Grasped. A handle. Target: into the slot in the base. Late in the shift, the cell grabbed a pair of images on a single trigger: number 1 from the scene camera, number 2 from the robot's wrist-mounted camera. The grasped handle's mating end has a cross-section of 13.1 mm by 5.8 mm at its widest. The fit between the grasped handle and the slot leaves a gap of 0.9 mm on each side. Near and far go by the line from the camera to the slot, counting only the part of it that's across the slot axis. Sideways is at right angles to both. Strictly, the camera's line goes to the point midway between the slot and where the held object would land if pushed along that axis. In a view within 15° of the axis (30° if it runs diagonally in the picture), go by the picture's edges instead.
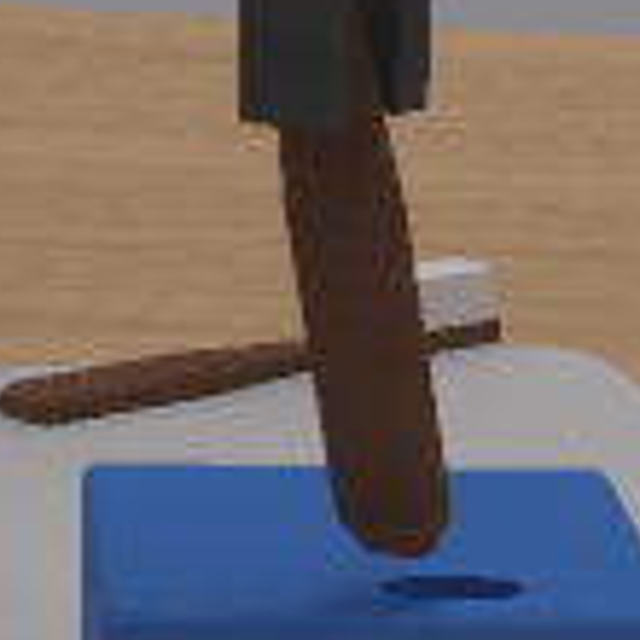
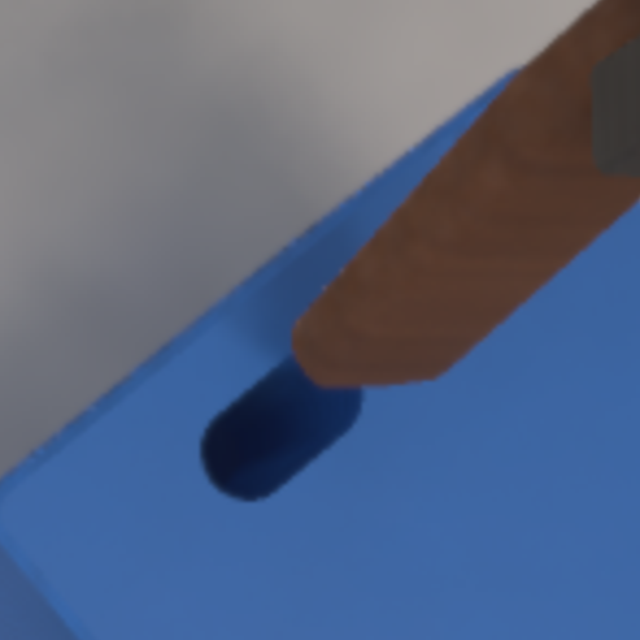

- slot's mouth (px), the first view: [453, 587]
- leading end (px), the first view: [399, 548]
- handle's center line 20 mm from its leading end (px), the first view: [370, 370]
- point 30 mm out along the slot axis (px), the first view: [463, 304]
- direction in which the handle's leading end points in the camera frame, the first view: [0.09, 0.86, 0.50]
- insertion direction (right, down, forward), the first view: [-0.07, 0.93, 0.35]
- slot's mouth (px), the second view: [282, 423]
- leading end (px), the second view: [352, 365]
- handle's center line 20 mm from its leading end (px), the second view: [468, 250]
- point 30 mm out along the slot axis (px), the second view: [427, 351]
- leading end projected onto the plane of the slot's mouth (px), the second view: [334, 375]
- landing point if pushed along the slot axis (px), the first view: [398, 588]
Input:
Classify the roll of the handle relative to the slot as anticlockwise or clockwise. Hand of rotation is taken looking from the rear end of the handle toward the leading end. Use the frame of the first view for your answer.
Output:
clockwise
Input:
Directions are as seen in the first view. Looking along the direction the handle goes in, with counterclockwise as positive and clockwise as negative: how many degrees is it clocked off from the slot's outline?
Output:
-36°
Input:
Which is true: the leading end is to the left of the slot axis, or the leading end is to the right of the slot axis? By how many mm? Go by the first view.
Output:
5.7 mm left
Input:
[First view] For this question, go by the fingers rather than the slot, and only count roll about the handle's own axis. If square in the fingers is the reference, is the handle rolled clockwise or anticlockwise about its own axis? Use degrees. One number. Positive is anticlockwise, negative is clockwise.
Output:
2
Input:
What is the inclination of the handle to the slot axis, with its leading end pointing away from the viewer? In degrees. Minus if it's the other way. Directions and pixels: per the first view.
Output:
9
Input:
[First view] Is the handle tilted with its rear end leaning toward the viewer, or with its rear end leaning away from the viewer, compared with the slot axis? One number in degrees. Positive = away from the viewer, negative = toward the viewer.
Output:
-9
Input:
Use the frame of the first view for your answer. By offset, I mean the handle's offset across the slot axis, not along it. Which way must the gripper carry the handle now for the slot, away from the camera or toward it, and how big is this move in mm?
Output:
Away from the camera, 1.0 mm.
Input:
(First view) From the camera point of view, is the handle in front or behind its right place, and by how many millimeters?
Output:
In front, 1.0 mm
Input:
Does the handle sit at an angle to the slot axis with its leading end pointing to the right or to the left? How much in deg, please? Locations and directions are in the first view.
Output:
10 degrees right
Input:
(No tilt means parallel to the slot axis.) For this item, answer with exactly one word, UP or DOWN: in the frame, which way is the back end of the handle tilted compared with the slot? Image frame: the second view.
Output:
UP
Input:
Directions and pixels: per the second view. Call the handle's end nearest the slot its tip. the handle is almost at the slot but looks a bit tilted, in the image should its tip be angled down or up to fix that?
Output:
its tip should be angled up.
